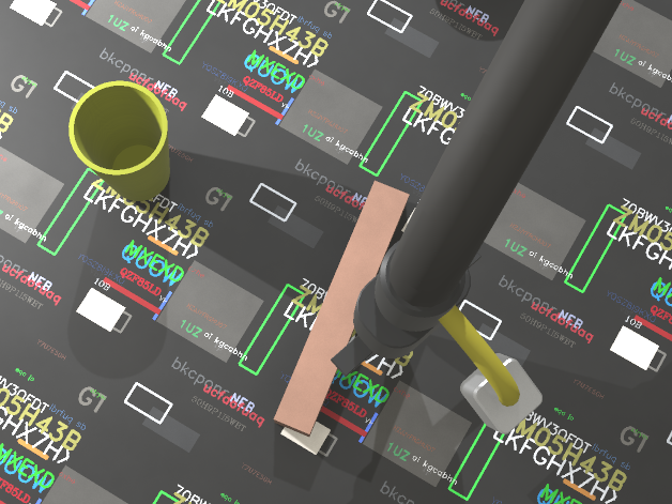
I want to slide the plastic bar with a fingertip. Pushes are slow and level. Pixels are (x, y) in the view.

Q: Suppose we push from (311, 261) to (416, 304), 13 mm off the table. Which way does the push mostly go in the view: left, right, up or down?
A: right

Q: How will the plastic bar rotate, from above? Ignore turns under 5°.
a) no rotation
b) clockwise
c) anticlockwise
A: b
